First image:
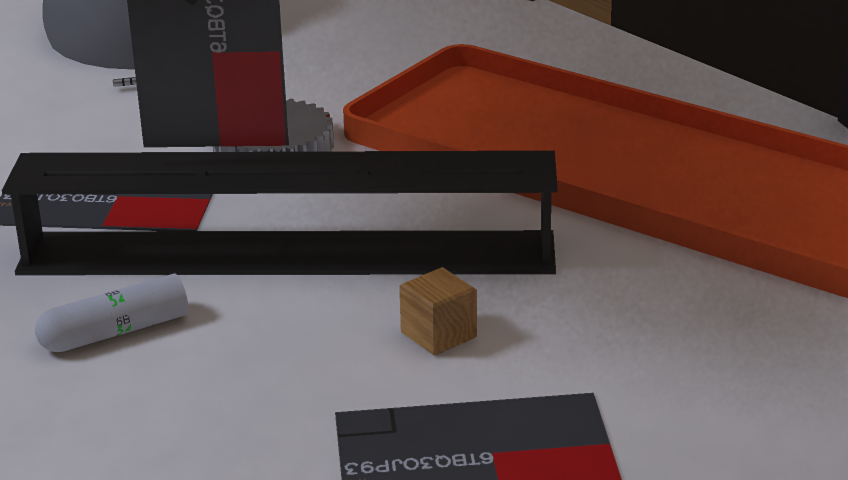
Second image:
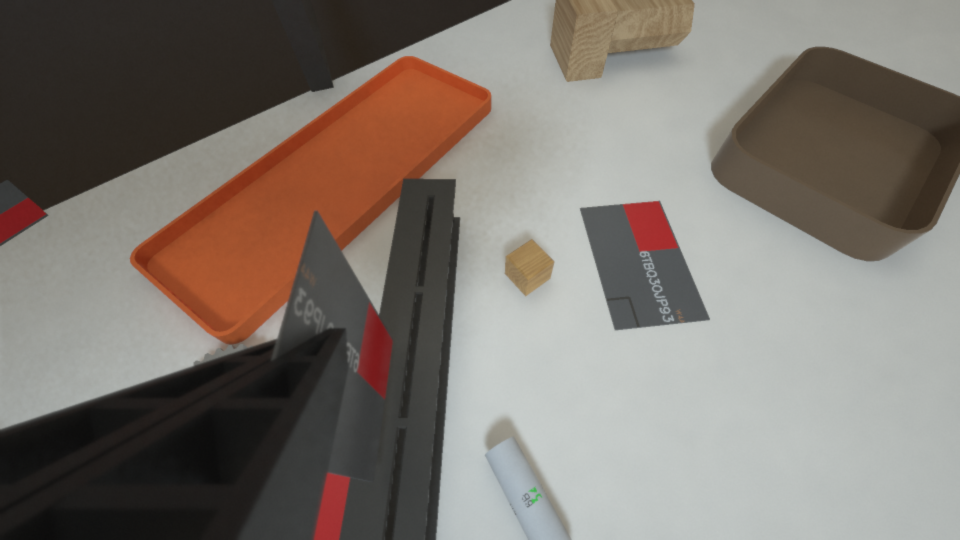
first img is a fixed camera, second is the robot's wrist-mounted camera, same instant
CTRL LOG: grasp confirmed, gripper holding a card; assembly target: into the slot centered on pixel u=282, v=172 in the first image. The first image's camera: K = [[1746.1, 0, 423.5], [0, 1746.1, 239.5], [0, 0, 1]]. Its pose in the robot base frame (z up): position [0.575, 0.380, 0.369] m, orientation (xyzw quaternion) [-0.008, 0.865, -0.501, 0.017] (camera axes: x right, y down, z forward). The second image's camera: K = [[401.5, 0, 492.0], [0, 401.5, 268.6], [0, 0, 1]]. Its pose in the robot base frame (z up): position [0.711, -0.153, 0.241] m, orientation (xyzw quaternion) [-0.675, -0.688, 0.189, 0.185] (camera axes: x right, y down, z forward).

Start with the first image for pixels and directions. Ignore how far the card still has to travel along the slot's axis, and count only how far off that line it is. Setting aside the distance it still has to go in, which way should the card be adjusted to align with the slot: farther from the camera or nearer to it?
Nearer
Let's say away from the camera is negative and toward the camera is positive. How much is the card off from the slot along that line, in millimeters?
-10.5 mm
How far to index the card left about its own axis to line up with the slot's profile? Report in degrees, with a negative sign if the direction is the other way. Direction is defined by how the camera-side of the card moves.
1
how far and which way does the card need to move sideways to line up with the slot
23.6 mm right
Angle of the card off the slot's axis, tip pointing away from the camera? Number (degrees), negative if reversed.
0
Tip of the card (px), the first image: (216, 146)
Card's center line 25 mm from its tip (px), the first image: (210, 84)
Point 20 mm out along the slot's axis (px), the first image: (279, 123)
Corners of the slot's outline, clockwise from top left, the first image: (207, 171), (358, 170), (357, 173), (206, 174)
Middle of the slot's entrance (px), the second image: (411, 349)
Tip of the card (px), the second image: (383, 404)
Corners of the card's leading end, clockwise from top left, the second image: (390, 341), (392, 341), (374, 477), (372, 477)
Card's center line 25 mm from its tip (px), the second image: (366, 387)
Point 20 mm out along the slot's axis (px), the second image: (402, 332)
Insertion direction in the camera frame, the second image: [0.00, 0.51, 0.86]
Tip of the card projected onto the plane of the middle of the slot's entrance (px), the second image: (387, 408)
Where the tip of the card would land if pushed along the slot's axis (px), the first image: (217, 164)
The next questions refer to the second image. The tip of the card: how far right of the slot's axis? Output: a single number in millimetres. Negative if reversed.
-7.2
